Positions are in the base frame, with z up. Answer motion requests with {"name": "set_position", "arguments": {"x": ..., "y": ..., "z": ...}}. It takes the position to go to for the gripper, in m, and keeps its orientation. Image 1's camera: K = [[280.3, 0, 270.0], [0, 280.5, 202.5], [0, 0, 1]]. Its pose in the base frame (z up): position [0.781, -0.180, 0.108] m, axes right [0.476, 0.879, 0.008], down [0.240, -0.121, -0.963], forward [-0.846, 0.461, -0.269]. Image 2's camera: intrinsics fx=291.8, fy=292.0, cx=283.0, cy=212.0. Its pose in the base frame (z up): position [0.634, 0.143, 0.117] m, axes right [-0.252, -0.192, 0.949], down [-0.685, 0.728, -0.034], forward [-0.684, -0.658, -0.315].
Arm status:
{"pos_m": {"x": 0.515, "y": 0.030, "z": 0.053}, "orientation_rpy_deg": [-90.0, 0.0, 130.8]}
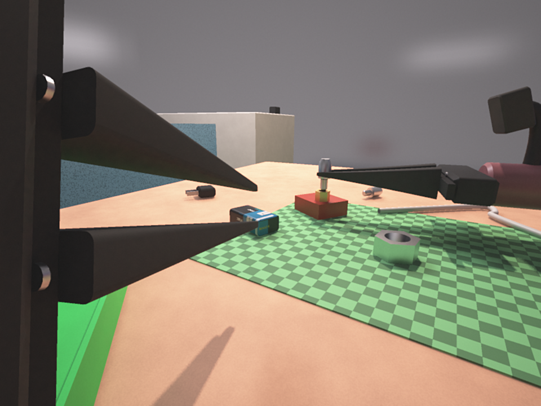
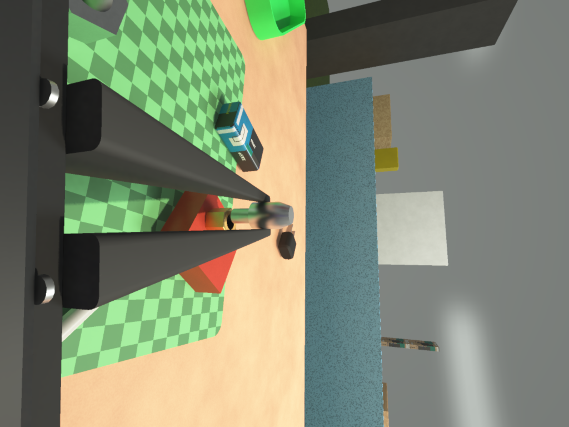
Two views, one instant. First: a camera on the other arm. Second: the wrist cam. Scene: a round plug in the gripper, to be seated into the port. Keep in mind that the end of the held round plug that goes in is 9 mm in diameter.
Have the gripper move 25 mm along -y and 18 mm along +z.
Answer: {"name": "set_position", "arguments": {"x": 0.515, "y": 0.005, "z": 0.071}}
